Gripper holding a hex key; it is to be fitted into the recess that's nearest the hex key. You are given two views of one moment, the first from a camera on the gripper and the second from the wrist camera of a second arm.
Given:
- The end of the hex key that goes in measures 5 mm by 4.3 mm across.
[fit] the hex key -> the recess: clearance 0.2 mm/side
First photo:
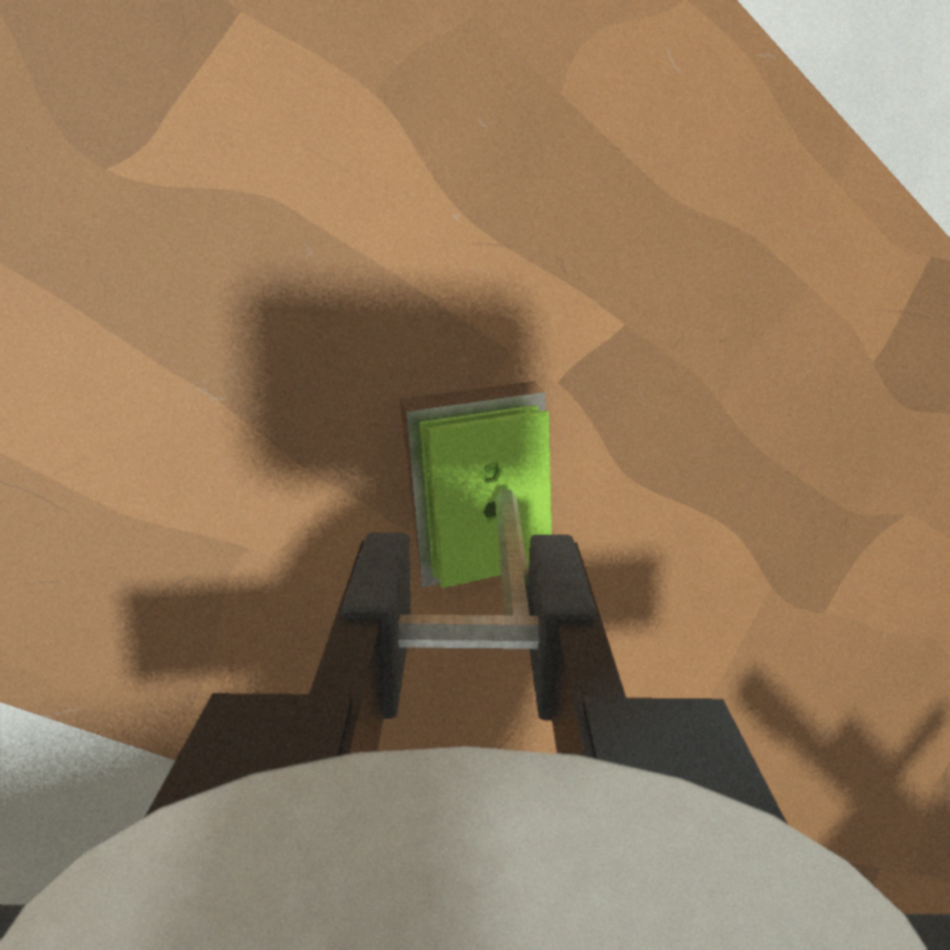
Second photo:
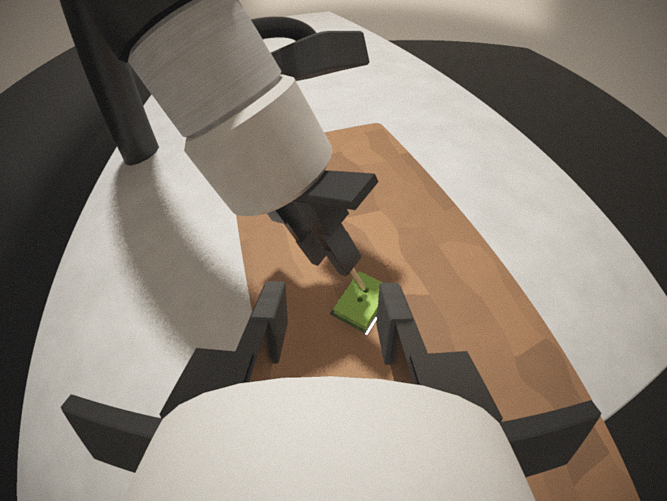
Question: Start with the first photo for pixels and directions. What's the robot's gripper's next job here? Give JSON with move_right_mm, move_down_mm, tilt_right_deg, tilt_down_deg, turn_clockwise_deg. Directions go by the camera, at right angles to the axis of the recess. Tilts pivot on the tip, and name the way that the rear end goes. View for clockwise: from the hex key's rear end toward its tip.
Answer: {"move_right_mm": -0.2, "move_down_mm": -3.4, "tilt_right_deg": 21, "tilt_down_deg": -3, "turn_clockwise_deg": -4}
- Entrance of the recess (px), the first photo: (491, 473)
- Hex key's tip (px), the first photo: (505, 497)
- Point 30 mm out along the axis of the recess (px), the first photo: (547, 517)
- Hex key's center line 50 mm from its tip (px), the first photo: (519, 616)
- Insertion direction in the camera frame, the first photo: [-0.35, -0.28, 0.89]
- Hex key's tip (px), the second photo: (363, 288)
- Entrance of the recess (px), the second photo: (365, 290)
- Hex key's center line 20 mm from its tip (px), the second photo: (353, 273)
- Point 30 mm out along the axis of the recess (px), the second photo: (364, 271)
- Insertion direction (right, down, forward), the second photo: [0.13, 0.56, 0.81]
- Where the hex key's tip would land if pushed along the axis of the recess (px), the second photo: (363, 293)
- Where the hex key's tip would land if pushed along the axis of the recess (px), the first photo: (492, 486)
